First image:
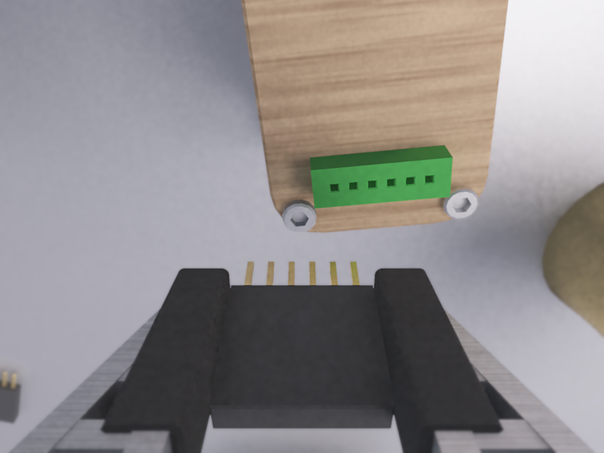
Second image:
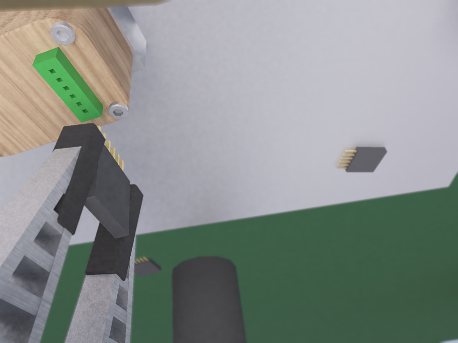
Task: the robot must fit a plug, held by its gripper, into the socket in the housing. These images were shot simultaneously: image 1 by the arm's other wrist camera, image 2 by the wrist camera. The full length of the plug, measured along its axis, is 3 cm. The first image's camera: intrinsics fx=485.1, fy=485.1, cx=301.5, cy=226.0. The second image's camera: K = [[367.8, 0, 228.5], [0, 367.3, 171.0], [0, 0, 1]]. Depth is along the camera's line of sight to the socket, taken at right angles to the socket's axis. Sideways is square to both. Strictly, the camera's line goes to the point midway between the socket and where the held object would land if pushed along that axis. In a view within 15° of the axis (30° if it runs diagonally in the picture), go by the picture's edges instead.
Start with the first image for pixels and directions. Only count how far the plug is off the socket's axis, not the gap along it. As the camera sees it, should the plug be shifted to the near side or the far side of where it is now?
the near side
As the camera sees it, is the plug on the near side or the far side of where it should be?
the far side
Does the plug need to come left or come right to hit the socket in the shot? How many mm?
Right, 16 mm
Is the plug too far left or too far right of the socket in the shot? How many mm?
Left, 16 mm
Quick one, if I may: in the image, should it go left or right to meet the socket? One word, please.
right
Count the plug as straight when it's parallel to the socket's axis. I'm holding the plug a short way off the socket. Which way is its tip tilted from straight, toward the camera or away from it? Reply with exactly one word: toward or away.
toward
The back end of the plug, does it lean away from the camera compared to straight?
Yes
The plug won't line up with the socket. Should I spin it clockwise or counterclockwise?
Spin it 5.5° counterclockwise.
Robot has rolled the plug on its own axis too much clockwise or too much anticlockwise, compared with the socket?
clockwise
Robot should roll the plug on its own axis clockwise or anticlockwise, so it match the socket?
anticlockwise
